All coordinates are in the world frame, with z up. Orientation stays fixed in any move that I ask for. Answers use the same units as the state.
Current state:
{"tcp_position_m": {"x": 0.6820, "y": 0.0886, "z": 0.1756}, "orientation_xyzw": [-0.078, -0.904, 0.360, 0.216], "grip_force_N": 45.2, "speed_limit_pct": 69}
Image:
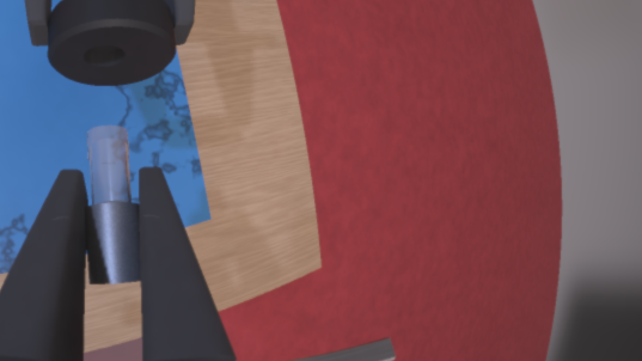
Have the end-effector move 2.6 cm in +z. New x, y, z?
{"x": 0.6820, "y": 0.0886, "z": 0.2016}
